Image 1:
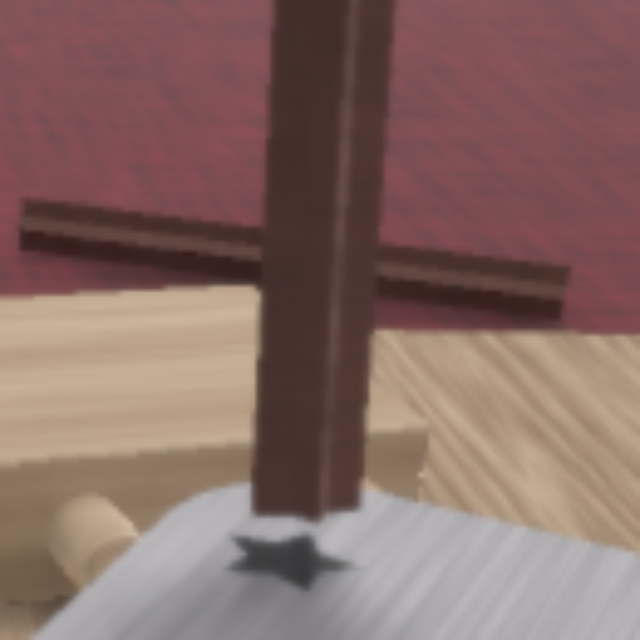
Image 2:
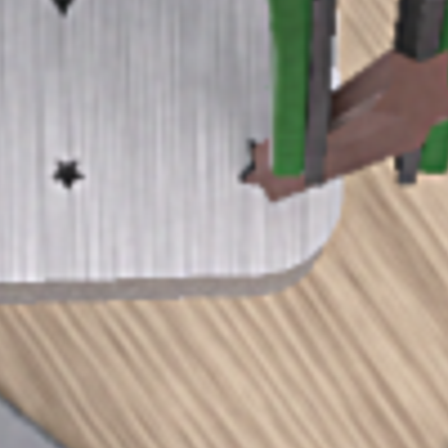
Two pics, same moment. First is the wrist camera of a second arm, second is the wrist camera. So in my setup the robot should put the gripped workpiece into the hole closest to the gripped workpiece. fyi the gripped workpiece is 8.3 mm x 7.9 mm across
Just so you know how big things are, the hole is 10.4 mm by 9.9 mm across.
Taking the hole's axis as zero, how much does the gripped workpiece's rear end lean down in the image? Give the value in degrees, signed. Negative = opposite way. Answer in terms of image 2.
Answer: 6
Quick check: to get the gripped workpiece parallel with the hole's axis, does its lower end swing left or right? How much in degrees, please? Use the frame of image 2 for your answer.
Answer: 7 degrees right
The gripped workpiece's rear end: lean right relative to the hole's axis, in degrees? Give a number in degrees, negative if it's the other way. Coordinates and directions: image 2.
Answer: 7
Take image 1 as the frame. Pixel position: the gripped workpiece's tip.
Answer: (300, 507)
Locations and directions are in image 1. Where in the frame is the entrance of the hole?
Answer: (286, 559)
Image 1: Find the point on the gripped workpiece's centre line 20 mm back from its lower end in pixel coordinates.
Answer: (316, 223)
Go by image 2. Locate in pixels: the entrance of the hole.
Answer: (270, 167)
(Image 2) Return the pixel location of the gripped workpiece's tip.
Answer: (270, 173)
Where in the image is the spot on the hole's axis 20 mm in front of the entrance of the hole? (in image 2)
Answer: (274, 139)
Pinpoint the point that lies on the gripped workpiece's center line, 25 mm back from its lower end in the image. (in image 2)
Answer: (299, 158)
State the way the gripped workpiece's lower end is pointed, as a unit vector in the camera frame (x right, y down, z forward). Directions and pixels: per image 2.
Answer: [-0.12, -0.05, 0.99]
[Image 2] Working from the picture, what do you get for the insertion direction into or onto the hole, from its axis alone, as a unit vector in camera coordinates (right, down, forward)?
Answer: [-0.01, 0.05, 1.00]
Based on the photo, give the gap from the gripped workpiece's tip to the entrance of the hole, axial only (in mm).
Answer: 3.5
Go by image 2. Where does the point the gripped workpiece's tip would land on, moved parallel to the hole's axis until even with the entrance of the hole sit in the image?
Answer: (270, 177)
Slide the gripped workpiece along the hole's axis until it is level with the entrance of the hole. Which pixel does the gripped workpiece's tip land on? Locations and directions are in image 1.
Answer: (294, 551)
